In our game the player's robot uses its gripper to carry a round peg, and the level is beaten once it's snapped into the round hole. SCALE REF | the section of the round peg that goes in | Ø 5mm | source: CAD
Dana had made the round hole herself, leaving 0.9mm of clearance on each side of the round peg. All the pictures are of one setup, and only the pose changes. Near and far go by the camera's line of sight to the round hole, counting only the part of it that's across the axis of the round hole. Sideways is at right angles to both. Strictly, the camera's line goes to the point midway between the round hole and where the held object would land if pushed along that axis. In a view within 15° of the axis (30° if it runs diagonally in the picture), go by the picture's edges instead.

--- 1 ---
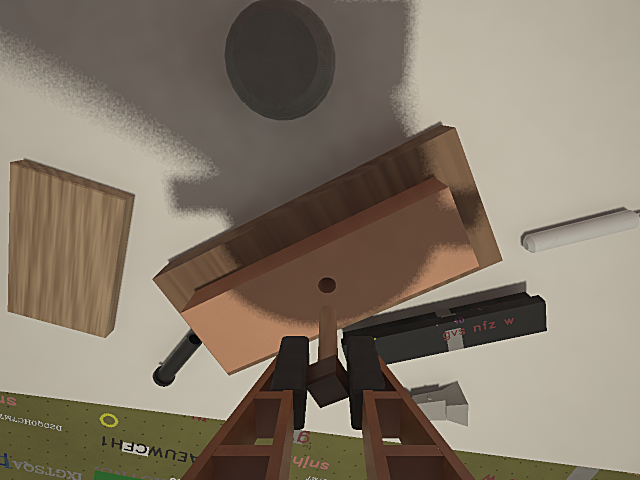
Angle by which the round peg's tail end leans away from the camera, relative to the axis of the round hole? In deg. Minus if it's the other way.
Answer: 0
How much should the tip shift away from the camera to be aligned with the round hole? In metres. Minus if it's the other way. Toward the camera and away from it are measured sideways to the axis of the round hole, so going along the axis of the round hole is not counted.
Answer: 0.006

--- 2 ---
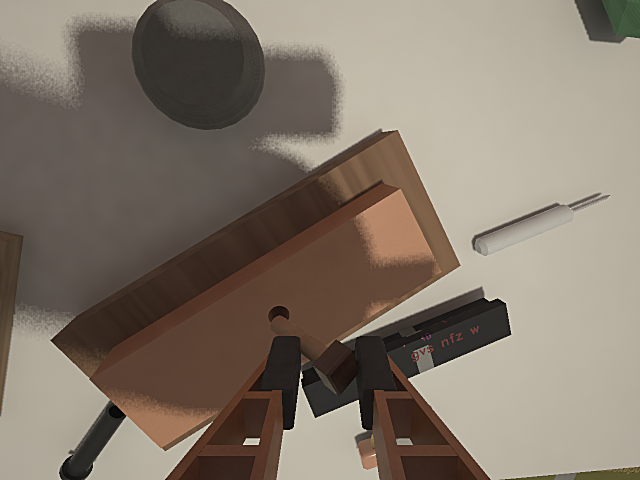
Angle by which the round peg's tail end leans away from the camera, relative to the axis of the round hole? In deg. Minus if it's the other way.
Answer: 0
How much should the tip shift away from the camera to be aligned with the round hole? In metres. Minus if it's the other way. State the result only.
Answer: 0.002

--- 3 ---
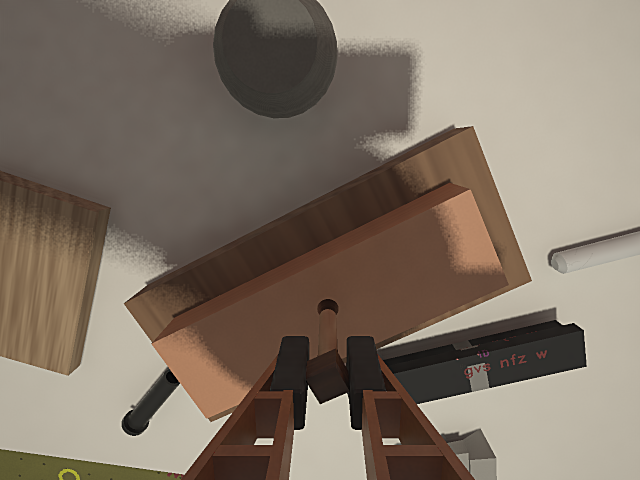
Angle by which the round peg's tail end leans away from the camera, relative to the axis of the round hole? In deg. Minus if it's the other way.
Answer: 0
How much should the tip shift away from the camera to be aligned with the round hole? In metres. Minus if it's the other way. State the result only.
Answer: 0.000

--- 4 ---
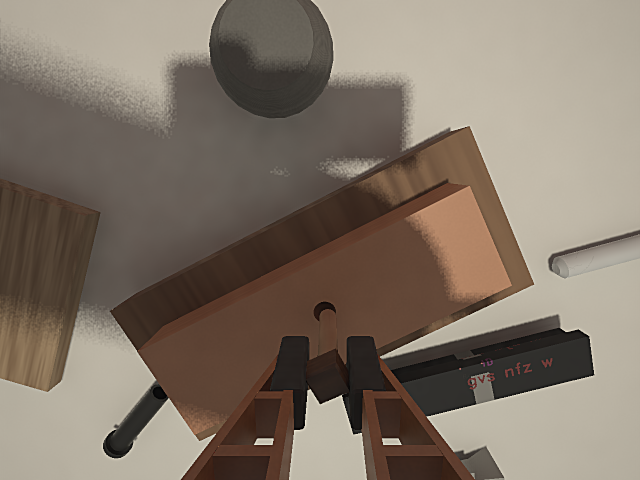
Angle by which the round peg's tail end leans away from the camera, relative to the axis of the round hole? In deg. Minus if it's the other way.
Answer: 4
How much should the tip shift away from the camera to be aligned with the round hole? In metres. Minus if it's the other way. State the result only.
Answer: -0.001

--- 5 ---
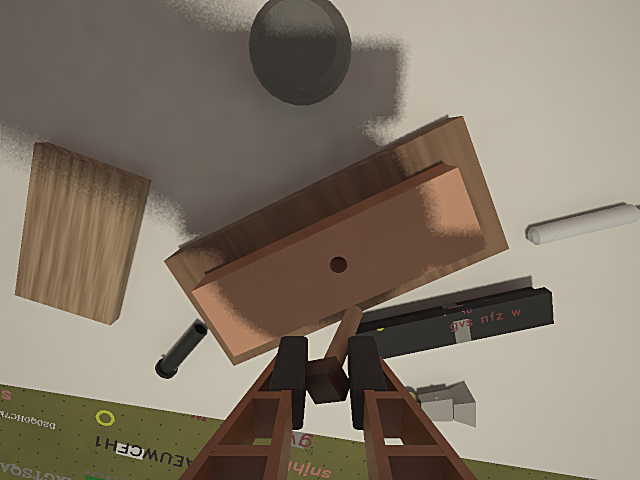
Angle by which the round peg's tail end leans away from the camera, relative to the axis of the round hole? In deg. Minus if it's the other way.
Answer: 4
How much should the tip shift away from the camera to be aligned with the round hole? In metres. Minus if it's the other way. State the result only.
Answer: -0.003

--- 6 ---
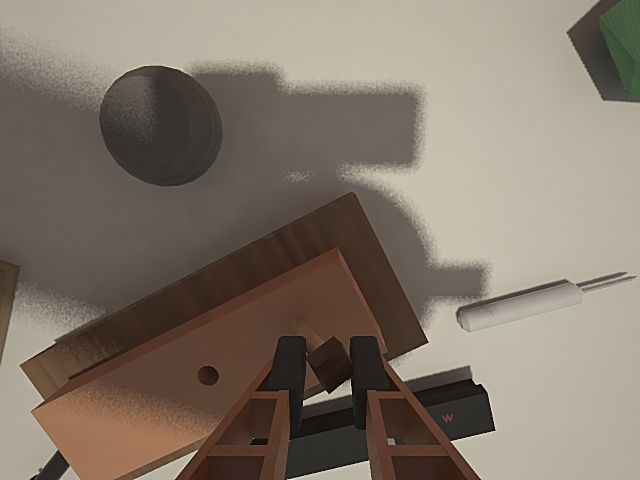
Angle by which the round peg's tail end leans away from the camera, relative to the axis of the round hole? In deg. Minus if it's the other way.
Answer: -15
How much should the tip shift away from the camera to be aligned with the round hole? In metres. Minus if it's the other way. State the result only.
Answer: 0.027

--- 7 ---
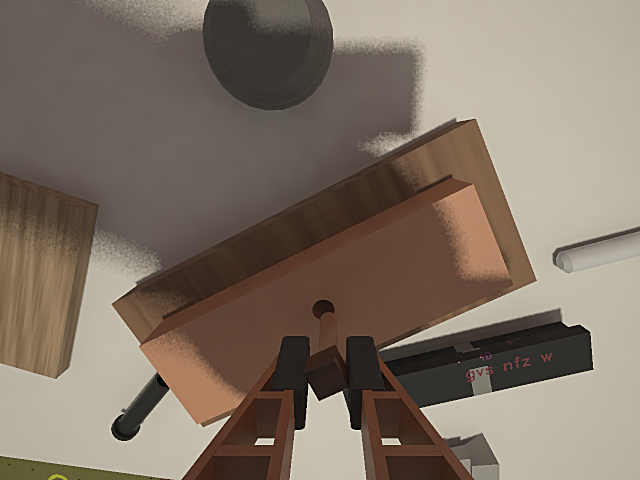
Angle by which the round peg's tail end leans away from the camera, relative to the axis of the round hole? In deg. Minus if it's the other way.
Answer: -4
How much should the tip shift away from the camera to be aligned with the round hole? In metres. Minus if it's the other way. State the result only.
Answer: -0.003

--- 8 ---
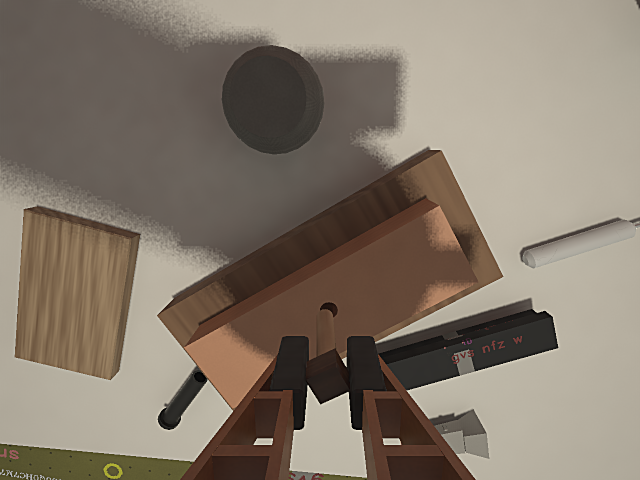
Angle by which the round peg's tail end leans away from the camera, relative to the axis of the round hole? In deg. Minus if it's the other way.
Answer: 0
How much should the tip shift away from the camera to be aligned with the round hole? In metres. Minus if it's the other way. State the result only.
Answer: 0.011
